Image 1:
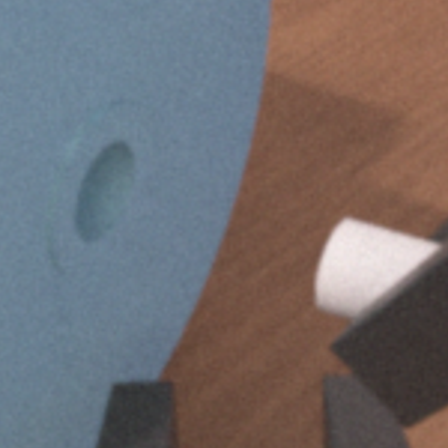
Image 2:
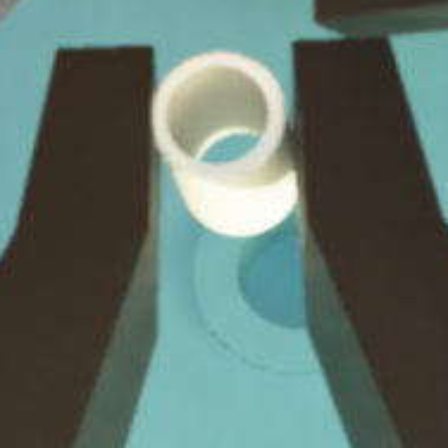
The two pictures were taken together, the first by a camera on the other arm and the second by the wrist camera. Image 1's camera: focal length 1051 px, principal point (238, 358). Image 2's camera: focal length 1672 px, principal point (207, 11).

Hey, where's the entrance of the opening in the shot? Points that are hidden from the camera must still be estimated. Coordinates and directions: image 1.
(105, 192)

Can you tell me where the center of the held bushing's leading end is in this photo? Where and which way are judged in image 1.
(336, 265)

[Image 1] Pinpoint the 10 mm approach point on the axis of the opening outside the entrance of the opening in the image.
(165, 216)

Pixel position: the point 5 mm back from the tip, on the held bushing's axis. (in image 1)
(370, 275)

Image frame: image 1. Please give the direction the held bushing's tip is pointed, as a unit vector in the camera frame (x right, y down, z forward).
[-0.88, -0.31, 0.36]

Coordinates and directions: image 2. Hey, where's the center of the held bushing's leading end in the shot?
(240, 175)

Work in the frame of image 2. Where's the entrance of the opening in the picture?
(297, 269)

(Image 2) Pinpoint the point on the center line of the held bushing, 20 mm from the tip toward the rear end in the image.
(220, 123)

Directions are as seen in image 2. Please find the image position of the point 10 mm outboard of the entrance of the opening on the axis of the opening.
(291, 244)

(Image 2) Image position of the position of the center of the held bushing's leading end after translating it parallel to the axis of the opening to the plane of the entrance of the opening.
(268, 270)

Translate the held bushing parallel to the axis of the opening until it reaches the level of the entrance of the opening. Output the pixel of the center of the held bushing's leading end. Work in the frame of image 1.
(120, 180)

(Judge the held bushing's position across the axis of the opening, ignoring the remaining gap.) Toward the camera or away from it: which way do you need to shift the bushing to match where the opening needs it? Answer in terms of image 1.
Toward

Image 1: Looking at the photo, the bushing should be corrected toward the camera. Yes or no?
Yes

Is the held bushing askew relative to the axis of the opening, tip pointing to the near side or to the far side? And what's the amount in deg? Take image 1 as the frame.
Far side, 4°

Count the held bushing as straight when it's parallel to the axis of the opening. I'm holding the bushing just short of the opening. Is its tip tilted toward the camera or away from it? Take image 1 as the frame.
Away from the camera.

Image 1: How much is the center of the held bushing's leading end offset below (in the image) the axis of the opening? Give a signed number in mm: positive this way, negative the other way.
-2.4

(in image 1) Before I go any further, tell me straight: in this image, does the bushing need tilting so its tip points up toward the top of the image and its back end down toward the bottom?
Yes
